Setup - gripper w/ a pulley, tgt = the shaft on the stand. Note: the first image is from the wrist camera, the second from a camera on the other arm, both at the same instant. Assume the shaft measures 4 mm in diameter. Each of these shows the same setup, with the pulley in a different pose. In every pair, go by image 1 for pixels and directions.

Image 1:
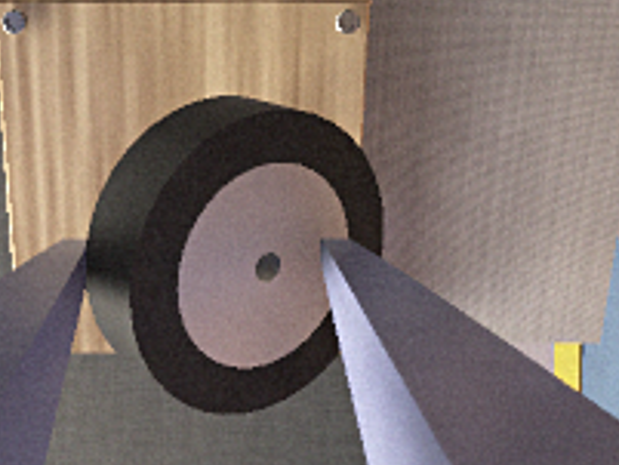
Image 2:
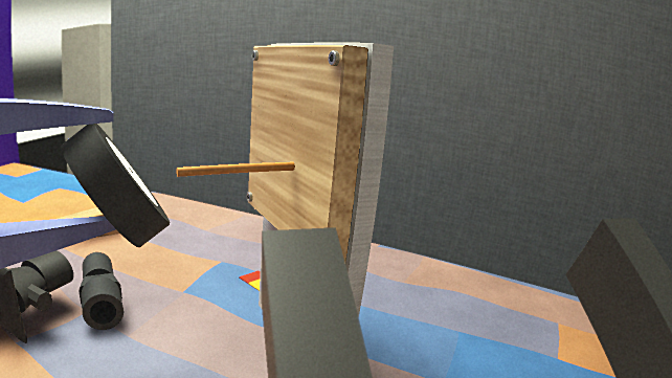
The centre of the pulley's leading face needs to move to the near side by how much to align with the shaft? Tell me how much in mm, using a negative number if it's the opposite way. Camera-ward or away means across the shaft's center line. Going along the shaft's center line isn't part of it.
+0.3

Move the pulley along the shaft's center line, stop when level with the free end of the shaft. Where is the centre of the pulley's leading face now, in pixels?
(213, 210)

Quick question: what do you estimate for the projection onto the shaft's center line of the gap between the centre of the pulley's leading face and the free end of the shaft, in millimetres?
19.4

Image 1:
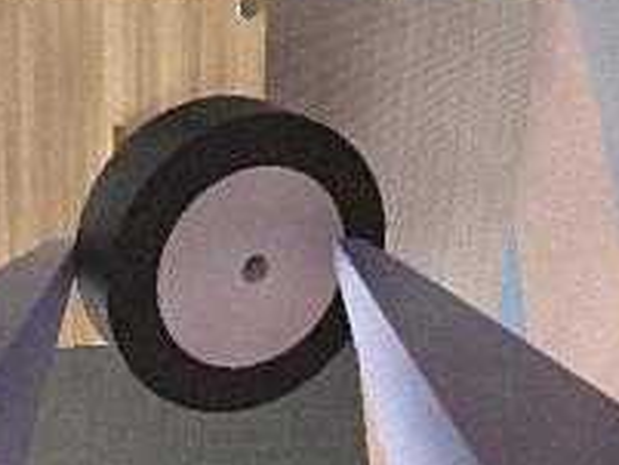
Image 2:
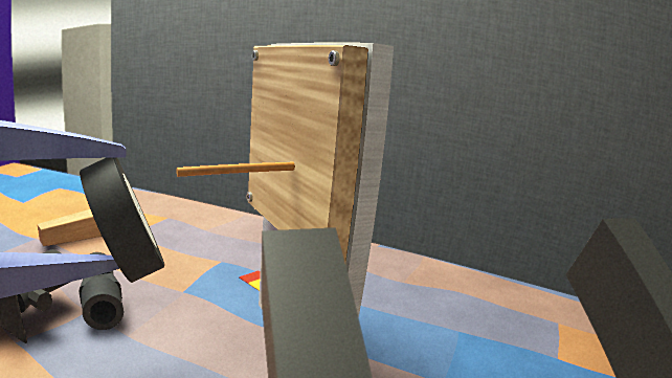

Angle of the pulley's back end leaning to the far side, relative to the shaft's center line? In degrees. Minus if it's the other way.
+4

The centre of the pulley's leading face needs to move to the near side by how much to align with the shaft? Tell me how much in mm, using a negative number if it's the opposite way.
+7.4

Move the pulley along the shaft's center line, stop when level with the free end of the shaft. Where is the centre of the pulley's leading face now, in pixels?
(204, 213)

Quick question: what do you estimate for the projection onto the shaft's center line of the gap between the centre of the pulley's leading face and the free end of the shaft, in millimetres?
16.5

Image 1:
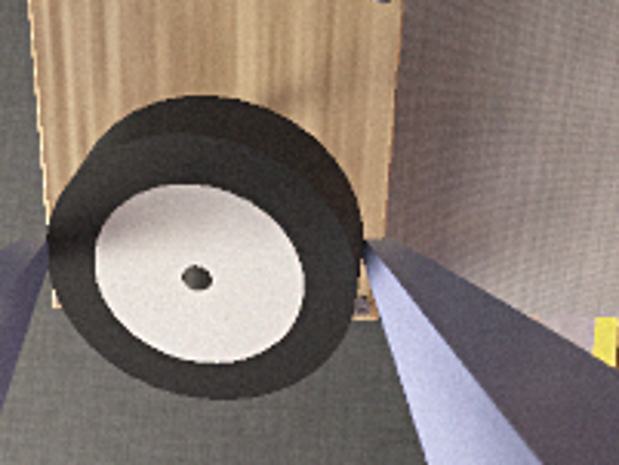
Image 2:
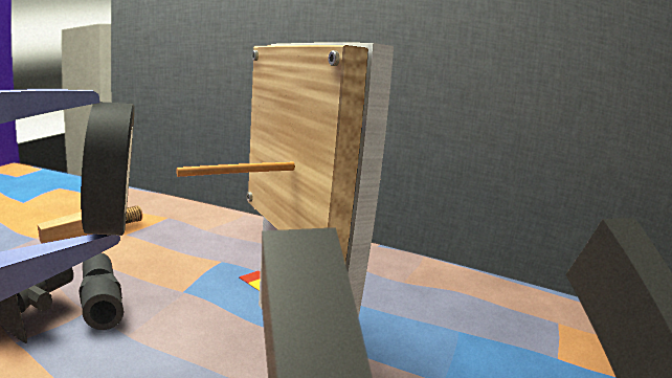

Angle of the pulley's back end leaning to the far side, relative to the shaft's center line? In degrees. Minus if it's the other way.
+8

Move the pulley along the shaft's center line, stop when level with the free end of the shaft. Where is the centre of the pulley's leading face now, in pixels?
(223, 189)

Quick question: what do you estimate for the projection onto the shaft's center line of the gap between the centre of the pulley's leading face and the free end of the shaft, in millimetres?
20.9
